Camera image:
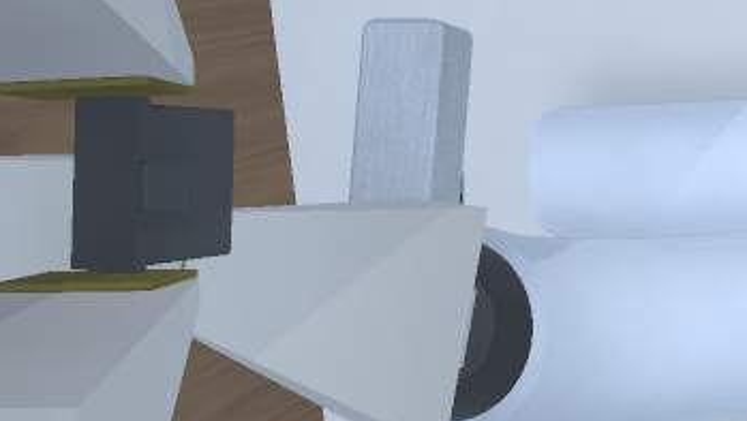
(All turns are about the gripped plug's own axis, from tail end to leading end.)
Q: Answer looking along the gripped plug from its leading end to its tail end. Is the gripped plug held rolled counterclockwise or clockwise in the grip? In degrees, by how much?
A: counterclockwise, 4°

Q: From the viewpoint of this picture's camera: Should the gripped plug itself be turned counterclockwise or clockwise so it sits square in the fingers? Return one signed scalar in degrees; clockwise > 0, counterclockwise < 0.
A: -4
